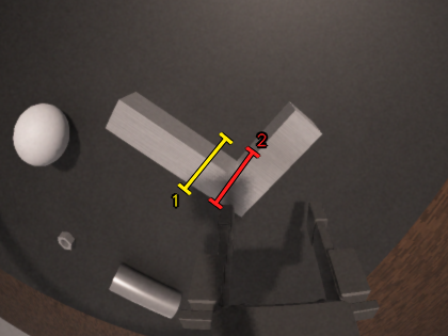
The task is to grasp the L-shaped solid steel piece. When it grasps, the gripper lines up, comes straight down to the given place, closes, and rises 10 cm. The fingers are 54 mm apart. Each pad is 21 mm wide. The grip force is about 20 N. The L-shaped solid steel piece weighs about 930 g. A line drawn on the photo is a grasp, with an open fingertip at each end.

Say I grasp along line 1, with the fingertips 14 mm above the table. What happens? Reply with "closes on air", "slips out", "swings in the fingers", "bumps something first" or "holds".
holds
